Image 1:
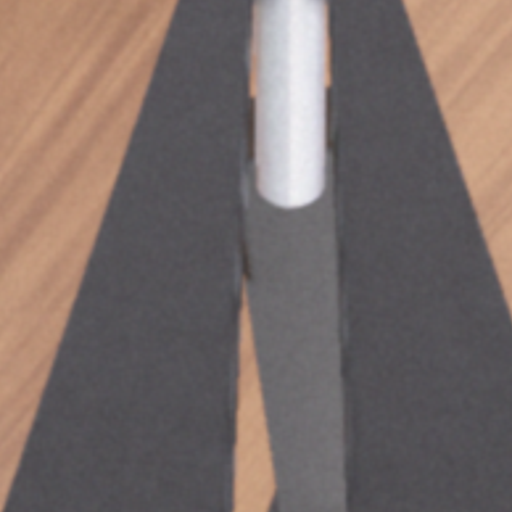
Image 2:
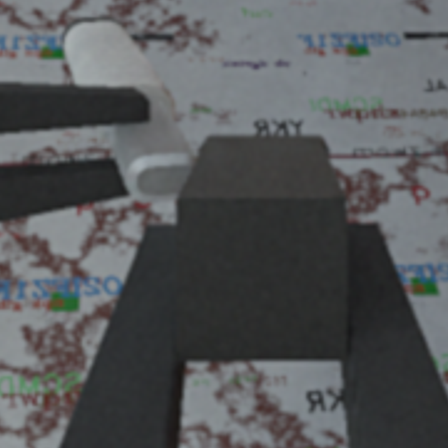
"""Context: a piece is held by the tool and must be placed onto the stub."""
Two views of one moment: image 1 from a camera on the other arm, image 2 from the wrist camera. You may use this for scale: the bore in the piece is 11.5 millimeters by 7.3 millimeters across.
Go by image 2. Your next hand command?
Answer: Swing the piece's rear end 11° to the right and 7° toward the bottom of the picture, pivoting on its leading end. Twist it 2° anticlockwise, as seen from its rear end. Move the piece 12.8 mm to the left. Then slide it straight on.
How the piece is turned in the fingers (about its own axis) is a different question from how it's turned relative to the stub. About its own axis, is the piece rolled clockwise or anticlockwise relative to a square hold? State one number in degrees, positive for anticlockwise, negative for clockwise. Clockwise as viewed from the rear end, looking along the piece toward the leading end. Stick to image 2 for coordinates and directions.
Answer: 0
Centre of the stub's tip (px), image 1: (290, 179)
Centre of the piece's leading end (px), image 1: (287, 121)
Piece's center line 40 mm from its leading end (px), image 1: (332, 438)
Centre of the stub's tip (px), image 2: (167, 180)
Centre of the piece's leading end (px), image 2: (264, 178)
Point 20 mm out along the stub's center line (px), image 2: (187, 219)
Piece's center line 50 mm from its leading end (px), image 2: (262, 237)
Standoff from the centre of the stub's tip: 2.2 mm
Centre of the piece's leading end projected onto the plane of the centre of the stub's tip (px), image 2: (261, 175)
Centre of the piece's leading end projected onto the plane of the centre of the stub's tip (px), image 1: (287, 104)
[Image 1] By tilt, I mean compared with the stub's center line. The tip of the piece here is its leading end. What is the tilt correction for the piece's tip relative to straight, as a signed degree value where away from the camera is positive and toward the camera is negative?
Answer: -11°
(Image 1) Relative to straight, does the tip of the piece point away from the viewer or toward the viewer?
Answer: away
